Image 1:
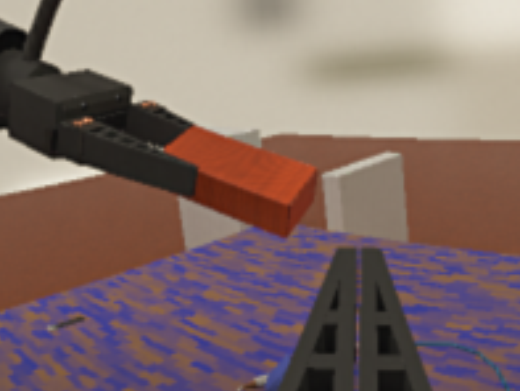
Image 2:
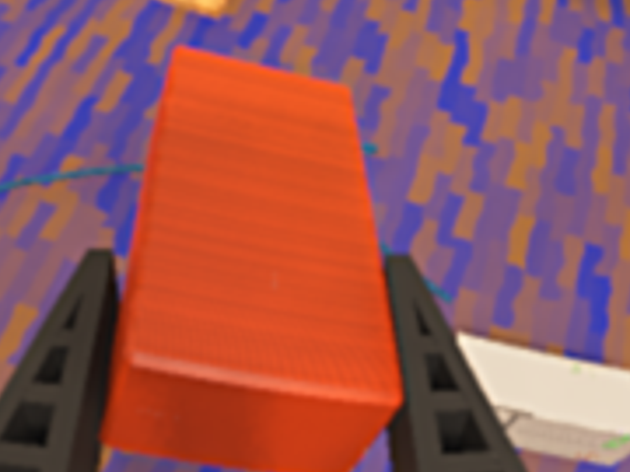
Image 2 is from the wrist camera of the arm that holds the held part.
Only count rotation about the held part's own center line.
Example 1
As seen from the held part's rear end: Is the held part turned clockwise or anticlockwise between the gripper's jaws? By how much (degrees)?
15 degrees clockwise

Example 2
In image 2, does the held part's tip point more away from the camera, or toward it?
Away

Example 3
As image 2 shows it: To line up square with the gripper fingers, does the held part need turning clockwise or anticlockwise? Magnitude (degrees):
15 degrees anticlockwise

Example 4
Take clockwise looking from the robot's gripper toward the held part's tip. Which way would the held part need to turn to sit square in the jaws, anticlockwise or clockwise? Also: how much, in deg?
15 degrees anticlockwise
